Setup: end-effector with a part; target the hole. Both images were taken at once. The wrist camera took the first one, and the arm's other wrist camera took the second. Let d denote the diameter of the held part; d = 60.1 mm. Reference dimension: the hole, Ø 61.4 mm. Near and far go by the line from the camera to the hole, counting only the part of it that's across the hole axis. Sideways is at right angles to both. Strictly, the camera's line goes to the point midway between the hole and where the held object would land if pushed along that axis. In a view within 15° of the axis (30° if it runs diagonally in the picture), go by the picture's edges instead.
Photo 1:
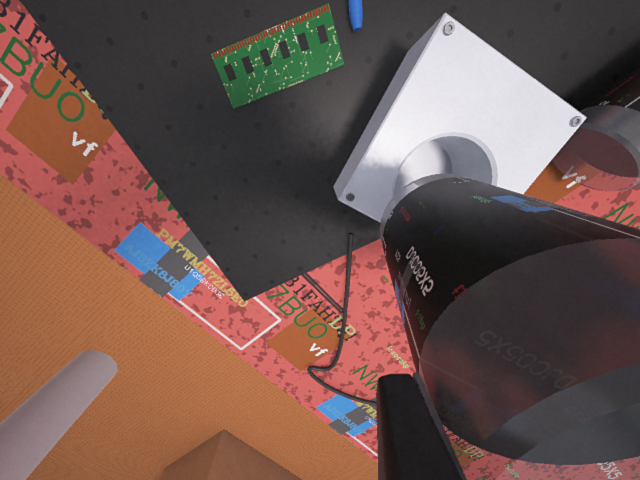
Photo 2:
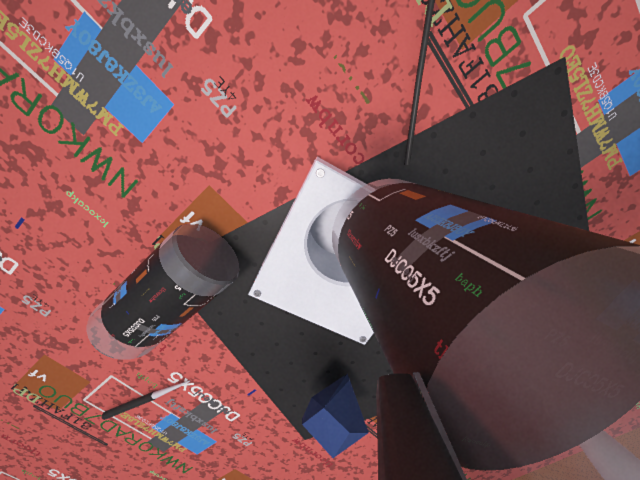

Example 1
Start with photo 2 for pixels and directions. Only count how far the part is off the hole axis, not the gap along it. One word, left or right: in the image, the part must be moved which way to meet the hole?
left

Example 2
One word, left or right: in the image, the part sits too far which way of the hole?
right

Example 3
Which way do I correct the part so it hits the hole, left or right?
left

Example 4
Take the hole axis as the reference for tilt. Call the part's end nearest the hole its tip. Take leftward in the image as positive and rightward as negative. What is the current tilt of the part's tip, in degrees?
7°

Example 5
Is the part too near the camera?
Yes
